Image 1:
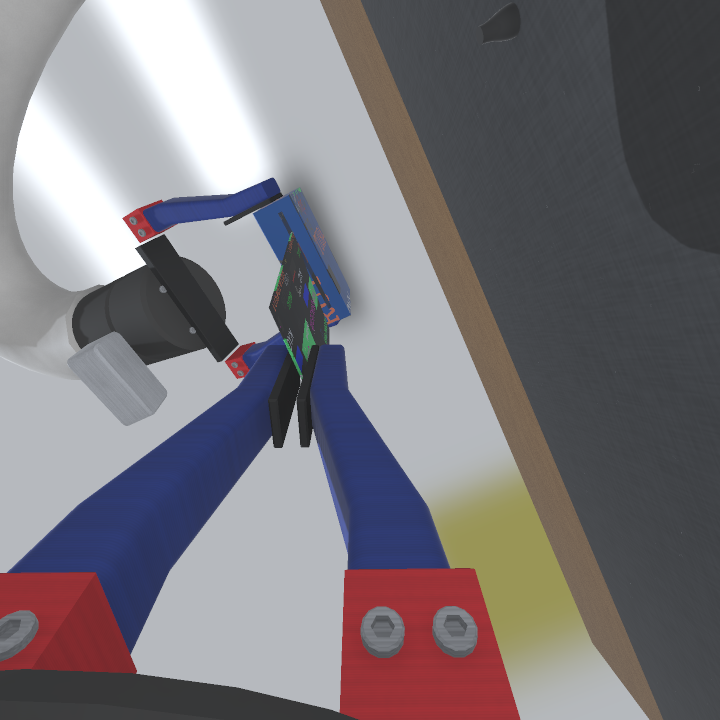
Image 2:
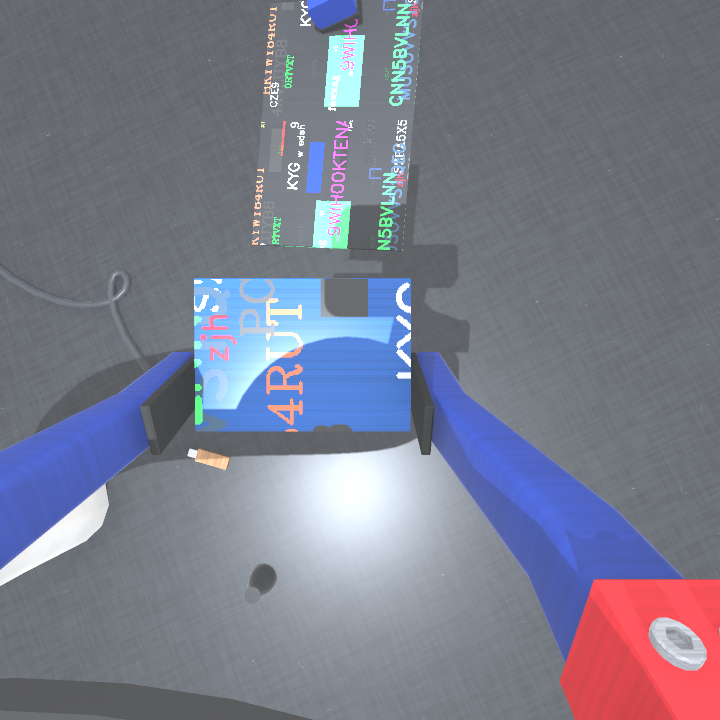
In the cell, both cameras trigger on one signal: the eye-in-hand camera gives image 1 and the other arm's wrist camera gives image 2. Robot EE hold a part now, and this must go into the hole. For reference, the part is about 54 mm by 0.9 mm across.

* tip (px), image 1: [311, 283]
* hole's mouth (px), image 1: [306, 262]
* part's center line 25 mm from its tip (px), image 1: [309, 303]
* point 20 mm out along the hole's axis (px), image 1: [302, 273]
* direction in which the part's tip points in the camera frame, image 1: [-0.08, -0.53, 0.85]
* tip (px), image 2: [325, 247]
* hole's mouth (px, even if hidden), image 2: [302, 284]
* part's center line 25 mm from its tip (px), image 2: [330, 176]
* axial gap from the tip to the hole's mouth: 12.8 mm
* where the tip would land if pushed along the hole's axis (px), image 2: [325, 284]
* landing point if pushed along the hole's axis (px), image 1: [313, 276]
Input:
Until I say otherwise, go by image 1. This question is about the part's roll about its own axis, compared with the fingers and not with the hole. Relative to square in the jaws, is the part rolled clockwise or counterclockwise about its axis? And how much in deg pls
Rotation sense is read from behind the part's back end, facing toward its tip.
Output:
16° counterclockwise
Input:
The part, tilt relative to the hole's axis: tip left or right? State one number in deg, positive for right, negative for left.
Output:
-4
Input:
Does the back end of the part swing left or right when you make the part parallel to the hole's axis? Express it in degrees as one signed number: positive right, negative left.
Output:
-4
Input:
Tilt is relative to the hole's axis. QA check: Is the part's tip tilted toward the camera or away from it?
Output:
The tip is tilted 3° toward the camera.
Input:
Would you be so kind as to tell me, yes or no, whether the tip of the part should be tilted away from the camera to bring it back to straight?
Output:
Yes
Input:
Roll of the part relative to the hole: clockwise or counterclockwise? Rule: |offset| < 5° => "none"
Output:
clockwise
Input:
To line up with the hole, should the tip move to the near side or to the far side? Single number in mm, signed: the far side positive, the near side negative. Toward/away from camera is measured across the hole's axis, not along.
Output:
-6.0
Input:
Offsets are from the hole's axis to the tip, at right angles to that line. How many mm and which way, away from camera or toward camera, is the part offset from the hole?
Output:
6.0 mm away from the camera.
